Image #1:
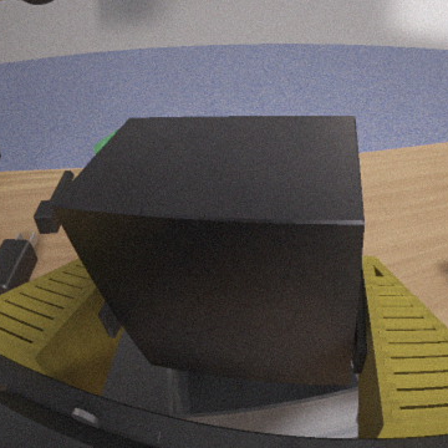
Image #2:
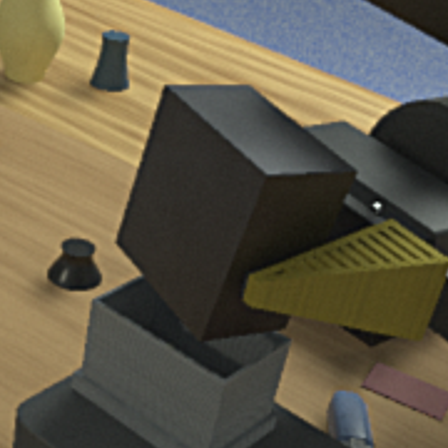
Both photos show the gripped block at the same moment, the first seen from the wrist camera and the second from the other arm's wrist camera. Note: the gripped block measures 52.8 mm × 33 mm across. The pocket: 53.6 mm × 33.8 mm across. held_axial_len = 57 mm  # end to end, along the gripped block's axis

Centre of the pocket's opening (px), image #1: [258, 357]
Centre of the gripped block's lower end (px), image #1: [253, 328]
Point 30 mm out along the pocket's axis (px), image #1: [252, 294]
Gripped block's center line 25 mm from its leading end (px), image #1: [238, 273]
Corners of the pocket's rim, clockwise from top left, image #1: [170, 324], [326, 305], [360, 385], [173, 414]
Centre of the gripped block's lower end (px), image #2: [196, 285]
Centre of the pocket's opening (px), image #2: [190, 319]
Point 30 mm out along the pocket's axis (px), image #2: [207, 241]
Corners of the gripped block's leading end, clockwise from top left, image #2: [114, 243], [194, 236], [284, 330], [199, 343]
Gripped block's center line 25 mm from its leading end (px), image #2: [221, 220]
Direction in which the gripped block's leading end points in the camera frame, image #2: [-0.21, 0.78, 0.58]
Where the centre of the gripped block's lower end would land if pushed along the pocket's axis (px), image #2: [189, 321]
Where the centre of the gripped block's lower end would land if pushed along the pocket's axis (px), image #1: [256, 354]
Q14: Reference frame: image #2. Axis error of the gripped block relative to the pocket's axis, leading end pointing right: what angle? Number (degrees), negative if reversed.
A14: -7
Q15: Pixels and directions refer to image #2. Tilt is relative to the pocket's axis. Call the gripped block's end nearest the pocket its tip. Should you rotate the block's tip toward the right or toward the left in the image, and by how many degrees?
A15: Toward the right, 7°
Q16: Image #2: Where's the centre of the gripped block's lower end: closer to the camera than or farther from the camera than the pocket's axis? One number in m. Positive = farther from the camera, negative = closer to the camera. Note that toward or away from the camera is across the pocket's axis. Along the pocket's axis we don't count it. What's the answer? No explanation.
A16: -0.001
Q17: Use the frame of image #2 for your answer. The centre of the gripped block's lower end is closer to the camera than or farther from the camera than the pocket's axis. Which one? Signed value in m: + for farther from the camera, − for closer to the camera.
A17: -0.001
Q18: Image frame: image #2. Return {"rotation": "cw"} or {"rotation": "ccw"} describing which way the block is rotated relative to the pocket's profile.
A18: {"rotation": "cw"}
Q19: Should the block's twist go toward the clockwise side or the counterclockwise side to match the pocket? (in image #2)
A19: counterclockwise
